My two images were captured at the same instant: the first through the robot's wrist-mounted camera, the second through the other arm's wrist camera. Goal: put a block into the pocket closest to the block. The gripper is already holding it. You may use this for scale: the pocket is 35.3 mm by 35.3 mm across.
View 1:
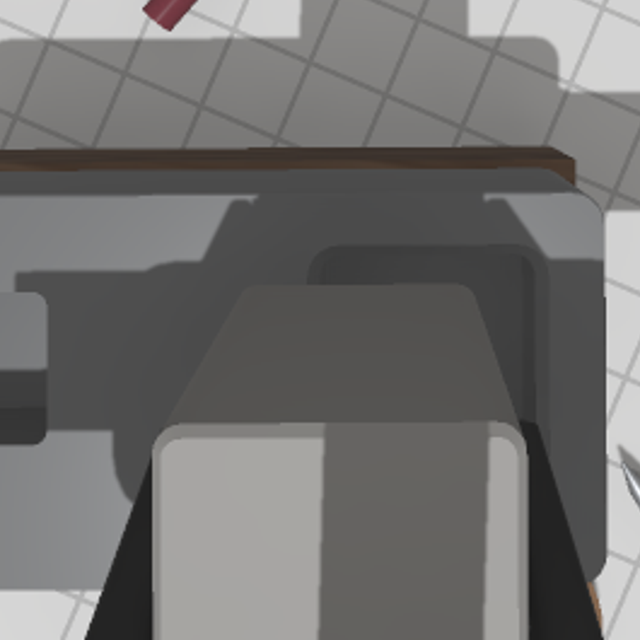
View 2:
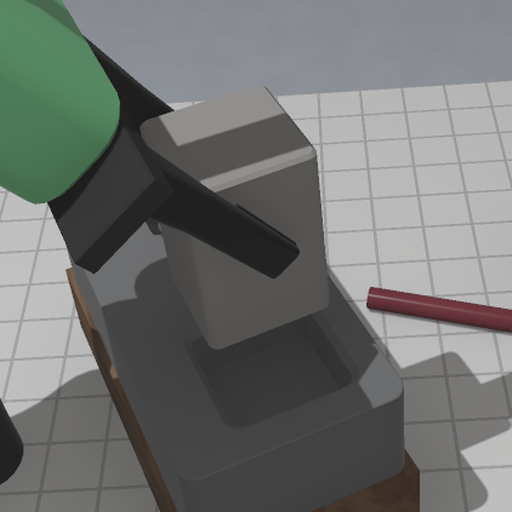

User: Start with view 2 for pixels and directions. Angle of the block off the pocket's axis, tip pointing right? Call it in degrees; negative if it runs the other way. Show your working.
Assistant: Tip at (248,289)
50 mm back along its center line: (227,145)
If it were straight, that would be at (229,144)
The difference has a component of 2.6 px left
At about 4.11 px/mm, that's 2.6 / 4.11 = 0.6 mm
Its rear end leans asin(0.6 / 50) = 1° that way, so its tip points right
So: 1
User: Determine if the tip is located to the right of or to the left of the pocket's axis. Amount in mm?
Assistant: 3.2 mm left
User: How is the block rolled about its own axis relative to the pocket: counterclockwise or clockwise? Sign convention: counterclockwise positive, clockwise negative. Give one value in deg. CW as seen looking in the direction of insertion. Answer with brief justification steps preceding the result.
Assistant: Across its tip, its midline runs from (193,310) to (303,269)
Matched to the pocket, that would run from (193,310) to (303,269)
So it's rolled about 0°
So: 0
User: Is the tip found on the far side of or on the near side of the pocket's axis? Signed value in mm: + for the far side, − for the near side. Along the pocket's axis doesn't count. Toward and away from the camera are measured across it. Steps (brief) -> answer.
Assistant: View 2: tip at (248,289), pocket at (269,356)
View 1: tip at (357,401), pocket at (428,366)
Let g be the gap along the axis, d the offset away from view 2's camera, and s the offset to the right in view 2
s ≈ -3.2 mm
In view 2 it looks 18.6 mm out along the axis: 0.67 g + 0.74 d + 0.01 s = 18.6
In view 1 it looks -10.9 mm across the axis (right is positive): -0.91 d + 0.42 s = -10.9
Solving: g = 16.2 mm, d = 10.5 mm
So: 10.5
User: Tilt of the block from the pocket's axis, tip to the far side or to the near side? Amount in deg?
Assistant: 0 degrees
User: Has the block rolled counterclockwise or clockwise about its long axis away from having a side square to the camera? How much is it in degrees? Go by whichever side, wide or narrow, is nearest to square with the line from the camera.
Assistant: 17 degrees counterclockwise
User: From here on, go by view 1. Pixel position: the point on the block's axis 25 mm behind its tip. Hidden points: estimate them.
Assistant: (351,478)
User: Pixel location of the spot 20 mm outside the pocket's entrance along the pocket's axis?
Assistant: (434,411)
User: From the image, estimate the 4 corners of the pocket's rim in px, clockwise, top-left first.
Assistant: (319,257), (536,256), (538,474), (320,476)
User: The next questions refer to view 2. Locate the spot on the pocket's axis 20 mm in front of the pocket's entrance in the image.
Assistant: (263,305)
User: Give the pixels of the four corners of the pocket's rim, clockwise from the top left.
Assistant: (186,336), (301,294), (356,377), (233,426)
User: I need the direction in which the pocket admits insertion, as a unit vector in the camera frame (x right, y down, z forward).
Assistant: [0.07, 0.77, 0.64]
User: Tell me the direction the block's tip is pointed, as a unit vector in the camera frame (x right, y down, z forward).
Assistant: [0.08, 0.76, 0.64]
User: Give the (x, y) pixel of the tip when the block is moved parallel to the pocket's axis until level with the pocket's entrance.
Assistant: (254,330)
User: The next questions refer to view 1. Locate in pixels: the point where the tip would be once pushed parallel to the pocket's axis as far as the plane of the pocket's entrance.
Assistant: (360,365)
